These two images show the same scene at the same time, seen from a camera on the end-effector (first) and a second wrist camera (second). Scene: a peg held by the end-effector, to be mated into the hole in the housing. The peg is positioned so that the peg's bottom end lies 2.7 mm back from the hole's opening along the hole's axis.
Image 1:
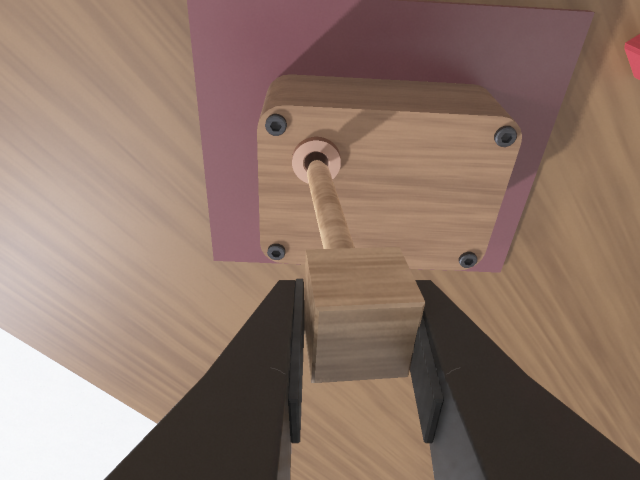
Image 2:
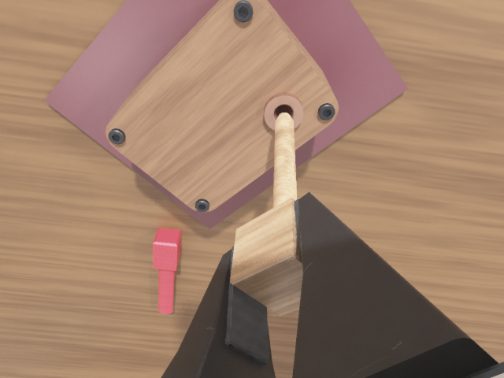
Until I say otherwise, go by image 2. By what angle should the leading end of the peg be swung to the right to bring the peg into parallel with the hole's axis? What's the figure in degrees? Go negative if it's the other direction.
-5
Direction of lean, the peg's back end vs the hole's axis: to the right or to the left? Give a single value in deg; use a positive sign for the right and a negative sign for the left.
-5
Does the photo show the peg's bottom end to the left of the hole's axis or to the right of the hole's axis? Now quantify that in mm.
0.0 mm
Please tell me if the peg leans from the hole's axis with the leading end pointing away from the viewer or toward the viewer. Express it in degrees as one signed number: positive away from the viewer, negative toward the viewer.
-6
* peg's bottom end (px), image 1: (316, 167)
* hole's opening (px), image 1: (316, 163)
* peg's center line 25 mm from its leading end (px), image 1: (328, 210)
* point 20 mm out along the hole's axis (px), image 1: (315, 198)
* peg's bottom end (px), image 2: (284, 118)
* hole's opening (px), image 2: (283, 114)
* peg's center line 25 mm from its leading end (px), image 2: (284, 161)
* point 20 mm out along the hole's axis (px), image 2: (288, 140)
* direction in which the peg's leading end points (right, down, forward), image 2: [0.06, -0.67, 0.74]
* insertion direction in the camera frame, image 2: [0.00, -0.58, 0.81]
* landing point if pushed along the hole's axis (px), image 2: (283, 114)
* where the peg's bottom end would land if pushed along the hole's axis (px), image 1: (316, 163)
